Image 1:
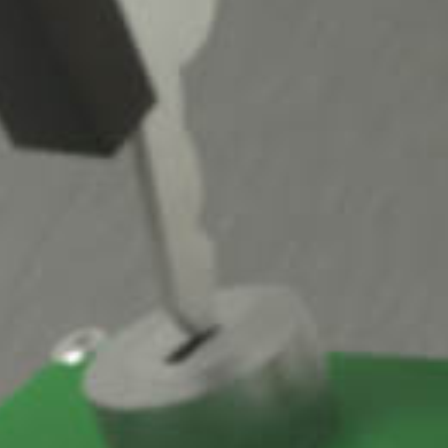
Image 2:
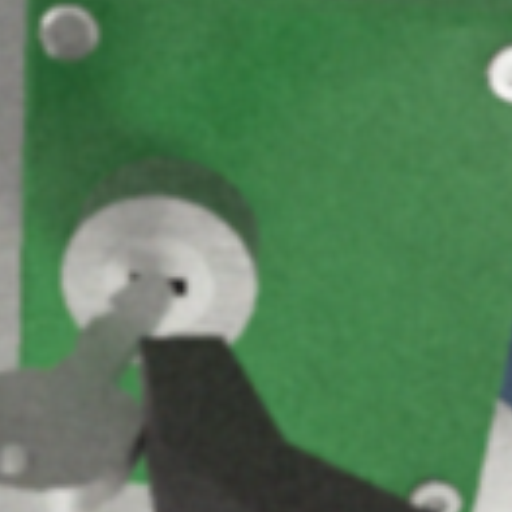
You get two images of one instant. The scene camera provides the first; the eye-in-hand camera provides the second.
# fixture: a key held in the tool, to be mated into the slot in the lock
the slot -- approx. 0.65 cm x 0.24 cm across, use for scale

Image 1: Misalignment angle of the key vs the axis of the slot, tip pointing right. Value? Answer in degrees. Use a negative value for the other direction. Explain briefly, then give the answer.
Tip at (199, 331)
20 mm back along its center line: (156, 109)
If it were straight, that would be at (122, 129)
The difference has a component of 38.9 px right
At about 11.68 px/mm, that's 38.9 / 11.68 = 3.3 mm
Its back end leans asin(3.3 / 20) = 9° that way, so its tip points left
So: -9
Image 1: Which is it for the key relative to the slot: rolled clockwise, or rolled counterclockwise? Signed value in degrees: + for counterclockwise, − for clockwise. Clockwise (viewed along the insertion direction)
3
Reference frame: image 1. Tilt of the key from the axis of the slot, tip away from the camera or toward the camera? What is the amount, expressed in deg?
toward, 9°
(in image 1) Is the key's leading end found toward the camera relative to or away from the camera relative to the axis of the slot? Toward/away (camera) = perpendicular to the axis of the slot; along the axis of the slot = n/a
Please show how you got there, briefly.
Image 1: tip at (199, 331), slot at (193, 344)
Image 2: tip at (155, 280), slot at (157, 284)
Let g be the gap along the axis, d the offset away from image 1's camera, and s the offset to the right in image 1
s ≈ 1.0 mm
In image 1 it looks 0.9 mm out along the axis: 0.92 g + 0.4 d = 0.9
In image 2 it looks -0.3 mm across the axis (right is positive): -0.54 d - 0.84 s = -0.3
Solving: g = 1.4 mm, d = -1.0 mm
So: toward
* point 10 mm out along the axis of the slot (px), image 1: (155, 246)
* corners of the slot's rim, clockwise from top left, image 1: (161, 363), (206, 325), (225, 326), (180, 364)
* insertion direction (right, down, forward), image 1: [0.35, 0.80, 0.48]
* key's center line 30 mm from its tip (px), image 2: (46, 426)
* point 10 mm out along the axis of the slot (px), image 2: (147, 330)
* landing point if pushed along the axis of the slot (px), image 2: (157, 274)
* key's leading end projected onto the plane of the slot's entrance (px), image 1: (204, 344)
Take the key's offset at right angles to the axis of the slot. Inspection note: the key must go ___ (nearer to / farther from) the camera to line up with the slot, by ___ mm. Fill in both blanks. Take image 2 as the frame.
Farther from, 1.3 mm
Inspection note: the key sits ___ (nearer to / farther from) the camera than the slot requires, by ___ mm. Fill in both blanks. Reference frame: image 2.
Nearer to, 1.3 mm
